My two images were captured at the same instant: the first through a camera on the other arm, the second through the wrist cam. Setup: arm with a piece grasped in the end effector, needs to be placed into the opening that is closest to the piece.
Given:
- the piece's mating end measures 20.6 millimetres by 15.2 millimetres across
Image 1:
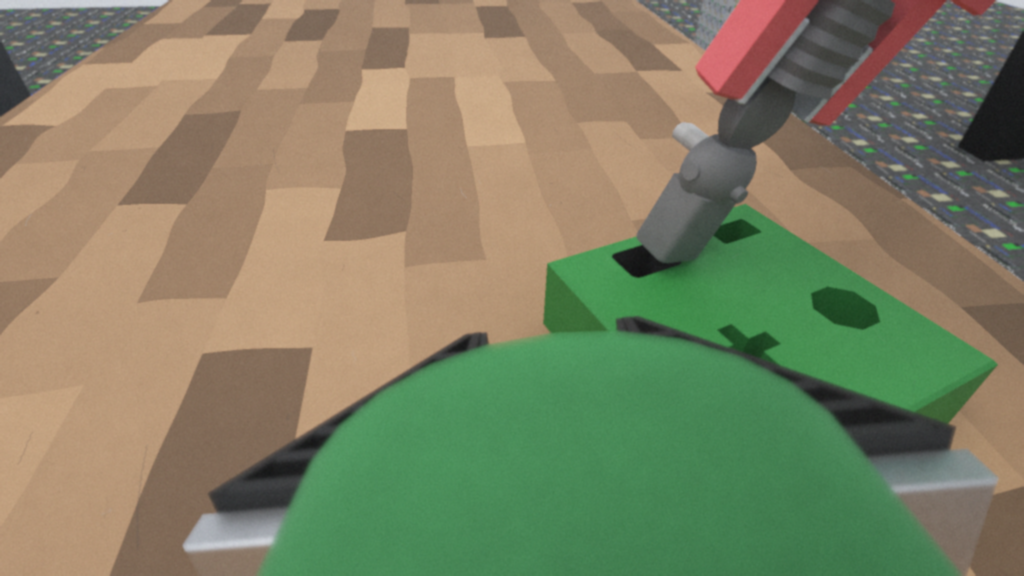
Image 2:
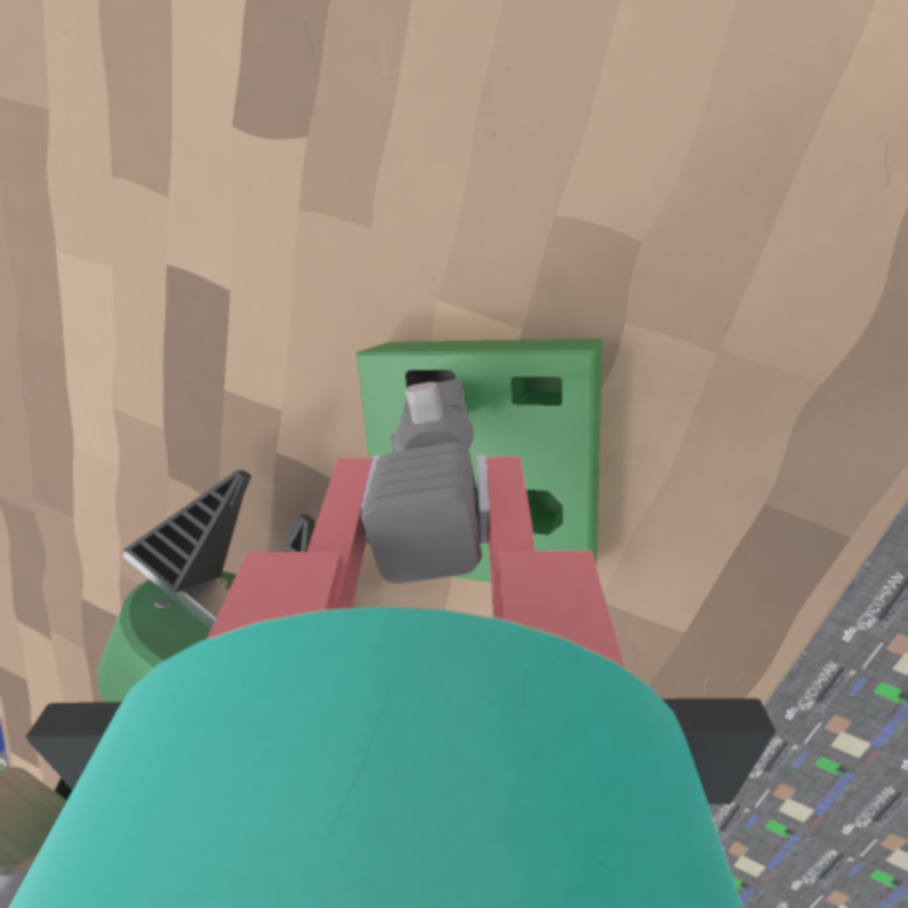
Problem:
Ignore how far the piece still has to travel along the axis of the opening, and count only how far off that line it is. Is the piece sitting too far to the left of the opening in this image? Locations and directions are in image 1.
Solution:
No

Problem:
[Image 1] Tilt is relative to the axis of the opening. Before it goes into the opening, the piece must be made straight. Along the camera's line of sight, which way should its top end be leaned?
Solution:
Toward the camera

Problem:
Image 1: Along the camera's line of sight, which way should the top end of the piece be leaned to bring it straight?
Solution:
Toward the camera

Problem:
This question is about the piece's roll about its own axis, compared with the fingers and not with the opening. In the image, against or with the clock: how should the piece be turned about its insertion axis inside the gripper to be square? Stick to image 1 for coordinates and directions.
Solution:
with the clock

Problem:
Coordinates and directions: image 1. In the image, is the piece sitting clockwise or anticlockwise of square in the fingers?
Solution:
anticlockwise

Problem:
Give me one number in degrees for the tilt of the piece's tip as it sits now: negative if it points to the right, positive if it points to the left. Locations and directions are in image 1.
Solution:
+18.7°

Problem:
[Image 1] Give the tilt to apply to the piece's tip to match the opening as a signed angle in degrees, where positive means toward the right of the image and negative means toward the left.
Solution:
+18.7°

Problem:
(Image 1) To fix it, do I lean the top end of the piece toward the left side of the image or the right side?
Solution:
Left side

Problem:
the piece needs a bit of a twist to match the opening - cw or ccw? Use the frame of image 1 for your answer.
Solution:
cw

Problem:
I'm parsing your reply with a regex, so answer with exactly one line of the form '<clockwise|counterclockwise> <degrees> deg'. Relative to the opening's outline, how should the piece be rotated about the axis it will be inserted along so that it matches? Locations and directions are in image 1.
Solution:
clockwise 5.4 deg

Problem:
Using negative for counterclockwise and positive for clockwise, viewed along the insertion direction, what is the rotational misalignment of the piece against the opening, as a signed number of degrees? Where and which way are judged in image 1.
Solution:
-5.4°
